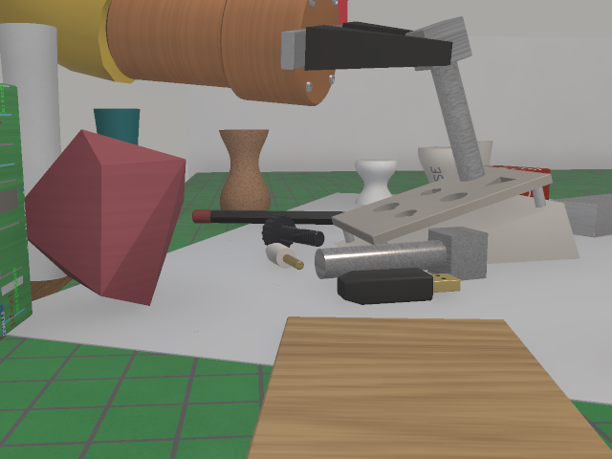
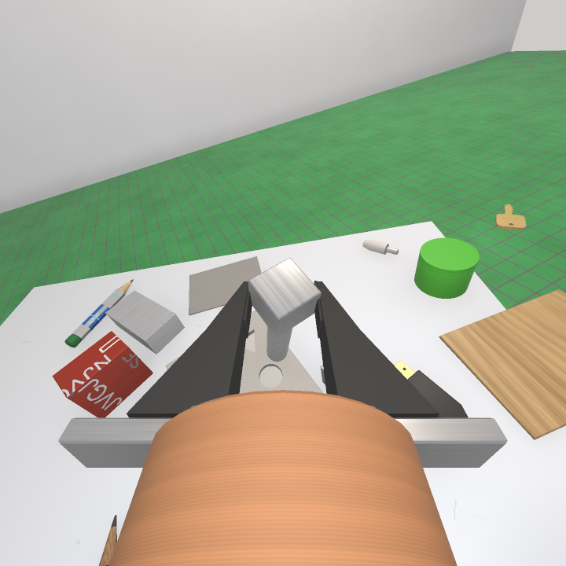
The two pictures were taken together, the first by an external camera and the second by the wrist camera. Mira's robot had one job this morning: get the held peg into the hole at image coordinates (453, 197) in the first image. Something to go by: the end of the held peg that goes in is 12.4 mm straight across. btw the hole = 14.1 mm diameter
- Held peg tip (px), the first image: (472, 176)
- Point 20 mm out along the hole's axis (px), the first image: (444, 158)
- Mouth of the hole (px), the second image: (270, 375)
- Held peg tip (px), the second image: (277, 351)
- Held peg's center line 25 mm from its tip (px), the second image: (278, 335)
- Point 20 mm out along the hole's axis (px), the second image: (269, 365)
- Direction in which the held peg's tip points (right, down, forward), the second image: [-0.06, 0.54, 0.84]
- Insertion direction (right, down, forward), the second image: [0.00, 0.55, 0.84]
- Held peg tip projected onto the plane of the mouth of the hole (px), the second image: (277, 356)
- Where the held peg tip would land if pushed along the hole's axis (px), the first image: (476, 194)

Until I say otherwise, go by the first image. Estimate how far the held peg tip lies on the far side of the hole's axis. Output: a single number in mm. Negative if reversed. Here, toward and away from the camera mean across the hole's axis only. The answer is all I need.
-6

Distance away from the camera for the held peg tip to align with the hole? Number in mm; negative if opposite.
6

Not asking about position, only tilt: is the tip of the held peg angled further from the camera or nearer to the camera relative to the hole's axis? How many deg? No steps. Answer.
3° further

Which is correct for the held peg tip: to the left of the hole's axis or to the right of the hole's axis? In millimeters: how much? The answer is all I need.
11 mm right

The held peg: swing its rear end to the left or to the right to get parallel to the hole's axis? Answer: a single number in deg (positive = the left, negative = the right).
-1
